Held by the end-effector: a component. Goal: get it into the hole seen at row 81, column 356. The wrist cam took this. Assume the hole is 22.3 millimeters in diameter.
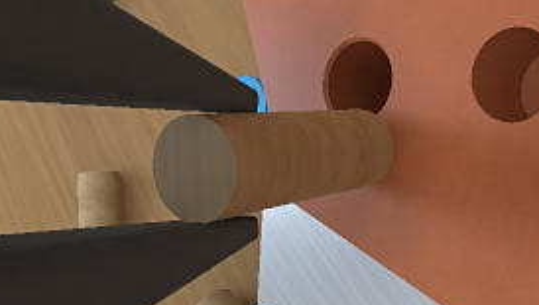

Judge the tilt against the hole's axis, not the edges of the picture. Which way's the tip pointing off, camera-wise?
Away from the camera.
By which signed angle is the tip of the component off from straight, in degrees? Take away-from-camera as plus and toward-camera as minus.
+10°
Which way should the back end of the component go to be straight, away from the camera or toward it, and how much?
Away from the camera, 10 degrees.
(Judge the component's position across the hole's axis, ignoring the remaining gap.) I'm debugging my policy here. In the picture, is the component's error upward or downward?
Downward
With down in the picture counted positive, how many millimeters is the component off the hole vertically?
17.4 mm
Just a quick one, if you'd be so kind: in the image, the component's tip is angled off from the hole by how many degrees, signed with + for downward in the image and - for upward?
-6°
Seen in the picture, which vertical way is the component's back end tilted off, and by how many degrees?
Down, 6°
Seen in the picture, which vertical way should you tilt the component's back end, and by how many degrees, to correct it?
Up, 6°
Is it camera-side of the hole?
Yes.
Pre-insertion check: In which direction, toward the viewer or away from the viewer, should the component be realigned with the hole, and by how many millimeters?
Away from the viewer, 7.1 mm
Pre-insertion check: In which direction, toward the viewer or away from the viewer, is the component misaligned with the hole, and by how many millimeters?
Toward the viewer, 7.1 mm
